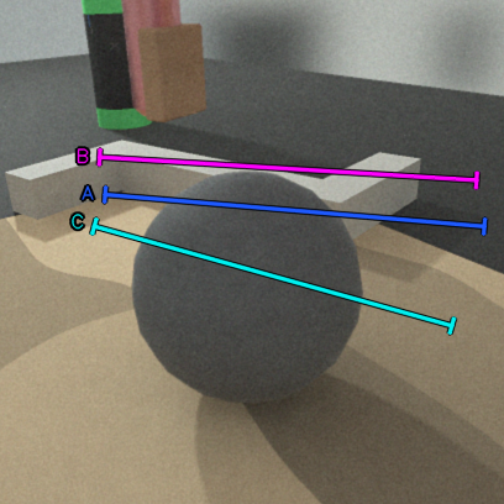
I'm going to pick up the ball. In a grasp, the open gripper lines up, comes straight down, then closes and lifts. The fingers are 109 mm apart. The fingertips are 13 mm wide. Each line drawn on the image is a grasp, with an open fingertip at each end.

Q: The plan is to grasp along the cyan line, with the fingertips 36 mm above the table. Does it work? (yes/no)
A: yes
